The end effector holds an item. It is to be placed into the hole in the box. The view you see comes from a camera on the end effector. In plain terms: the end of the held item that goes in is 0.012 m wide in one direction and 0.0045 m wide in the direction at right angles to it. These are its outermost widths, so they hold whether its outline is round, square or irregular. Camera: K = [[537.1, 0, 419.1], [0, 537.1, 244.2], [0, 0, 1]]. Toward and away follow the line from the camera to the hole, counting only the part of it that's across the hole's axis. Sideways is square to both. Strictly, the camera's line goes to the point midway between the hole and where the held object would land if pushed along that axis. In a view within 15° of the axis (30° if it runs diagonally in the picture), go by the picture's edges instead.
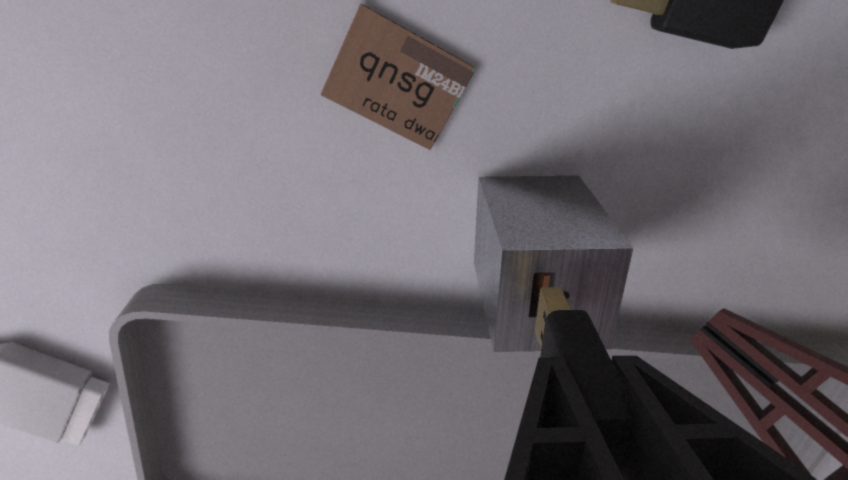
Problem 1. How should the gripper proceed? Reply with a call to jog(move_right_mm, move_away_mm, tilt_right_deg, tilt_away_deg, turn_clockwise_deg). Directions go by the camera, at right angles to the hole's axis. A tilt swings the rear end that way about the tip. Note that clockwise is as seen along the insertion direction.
jog(0.0, 0.1, 0, 0, 0)

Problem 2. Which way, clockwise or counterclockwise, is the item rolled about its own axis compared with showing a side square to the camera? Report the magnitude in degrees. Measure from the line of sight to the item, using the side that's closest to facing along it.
Clockwise, 23 degrees
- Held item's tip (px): x=547, y=309
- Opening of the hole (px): x=541, y=295
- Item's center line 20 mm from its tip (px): x=572, y=374
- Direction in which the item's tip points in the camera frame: [-0.03, -0.50, 0.87]
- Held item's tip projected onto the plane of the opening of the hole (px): x=541, y=295
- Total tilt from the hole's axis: 0 degrees
